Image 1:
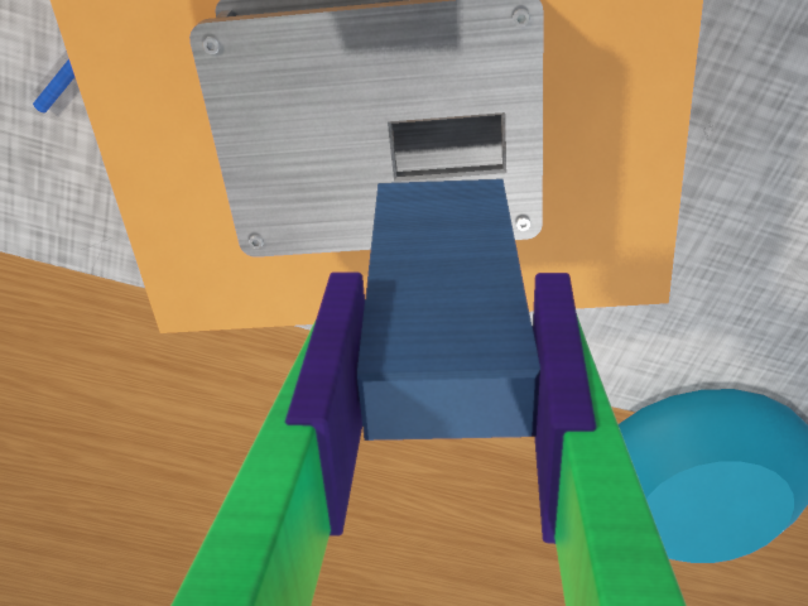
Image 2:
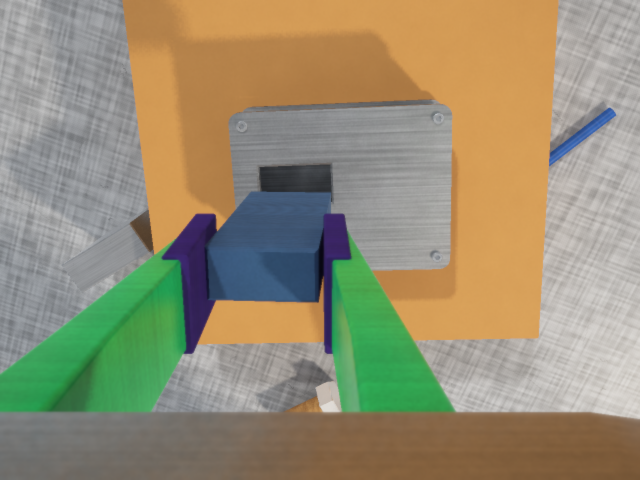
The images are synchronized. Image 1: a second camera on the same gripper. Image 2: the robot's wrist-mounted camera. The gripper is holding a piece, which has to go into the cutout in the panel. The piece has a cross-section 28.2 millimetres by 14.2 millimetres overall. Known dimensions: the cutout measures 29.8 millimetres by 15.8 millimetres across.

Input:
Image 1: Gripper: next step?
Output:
Twist the piece 3° counterclockwise, as seen from its rear end. Shift the piece 2 mm right and 2 mm farther from the camera. Then guide it straight in.
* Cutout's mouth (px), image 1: (448, 147)
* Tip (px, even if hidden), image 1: (440, 207)
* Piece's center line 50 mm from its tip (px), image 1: (446, 336)
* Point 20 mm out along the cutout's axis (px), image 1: (449, 179)
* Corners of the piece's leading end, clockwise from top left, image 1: (382, 184), (498, 180), (497, 228), (385, 232)
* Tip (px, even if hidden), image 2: (291, 211)
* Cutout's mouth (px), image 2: (295, 185)
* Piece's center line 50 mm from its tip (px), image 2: (272, 252)
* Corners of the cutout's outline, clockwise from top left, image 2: (257, 167), (330, 164), (331, 202), (260, 204)
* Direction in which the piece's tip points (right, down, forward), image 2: [0.06, -0.27, 0.96]
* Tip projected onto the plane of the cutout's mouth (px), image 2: (300, 189)
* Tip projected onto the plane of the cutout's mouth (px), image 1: (439, 142)
